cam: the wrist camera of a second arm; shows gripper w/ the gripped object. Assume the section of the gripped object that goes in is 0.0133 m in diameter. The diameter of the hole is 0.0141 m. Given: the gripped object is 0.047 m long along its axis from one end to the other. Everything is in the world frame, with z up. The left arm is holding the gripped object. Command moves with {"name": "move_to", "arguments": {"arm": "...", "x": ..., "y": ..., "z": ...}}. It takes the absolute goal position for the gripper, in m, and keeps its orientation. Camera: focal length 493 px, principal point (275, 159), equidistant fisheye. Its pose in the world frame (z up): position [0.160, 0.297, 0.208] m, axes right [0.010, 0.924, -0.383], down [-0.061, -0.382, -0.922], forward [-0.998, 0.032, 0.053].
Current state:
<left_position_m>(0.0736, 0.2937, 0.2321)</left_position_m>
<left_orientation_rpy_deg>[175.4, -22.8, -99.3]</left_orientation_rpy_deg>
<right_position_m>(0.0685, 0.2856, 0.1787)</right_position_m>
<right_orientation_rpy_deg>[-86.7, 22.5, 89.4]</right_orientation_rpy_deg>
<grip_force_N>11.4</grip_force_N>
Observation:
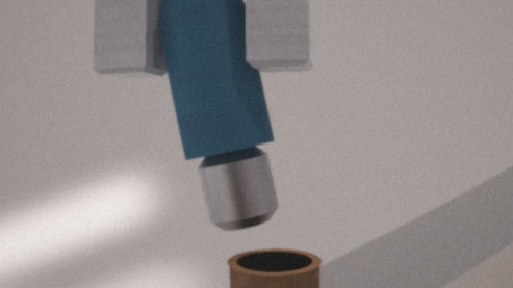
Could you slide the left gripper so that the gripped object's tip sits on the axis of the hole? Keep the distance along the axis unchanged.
{"name": "move_to", "arguments": {"arm": "left", "x": 0.0761, "y": 0.2984, "z": 0.2298}}
